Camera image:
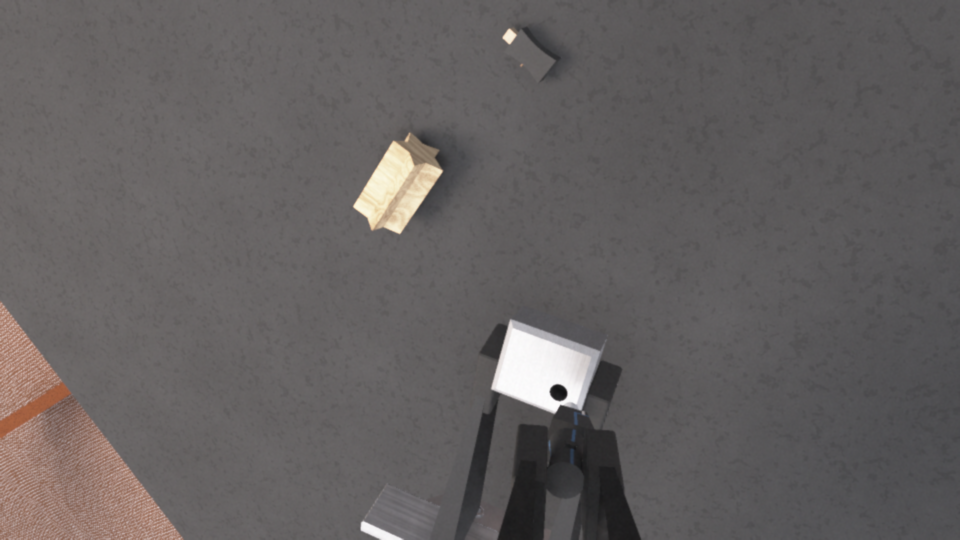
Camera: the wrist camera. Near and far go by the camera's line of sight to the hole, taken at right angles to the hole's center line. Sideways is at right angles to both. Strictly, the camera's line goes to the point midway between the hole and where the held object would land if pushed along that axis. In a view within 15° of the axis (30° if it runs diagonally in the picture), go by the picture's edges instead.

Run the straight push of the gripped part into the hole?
No. Tilt the gripped part's tail end 8° to the left and 5° further from the camera, pivoting on its tip. Shift the gripped part 5.0 mm to the left and 3.2 mm further from the camera. Then guide it straight in.
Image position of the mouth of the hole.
(558, 392)
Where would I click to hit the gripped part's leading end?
(570, 409)
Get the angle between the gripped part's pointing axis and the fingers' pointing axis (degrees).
3°
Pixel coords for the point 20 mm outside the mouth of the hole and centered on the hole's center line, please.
(542, 422)
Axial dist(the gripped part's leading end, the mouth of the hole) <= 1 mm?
No
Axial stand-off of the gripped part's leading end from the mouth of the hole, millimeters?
11.6 mm
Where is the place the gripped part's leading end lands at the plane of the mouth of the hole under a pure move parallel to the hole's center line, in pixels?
(578, 392)
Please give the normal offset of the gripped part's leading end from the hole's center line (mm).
5.9 mm
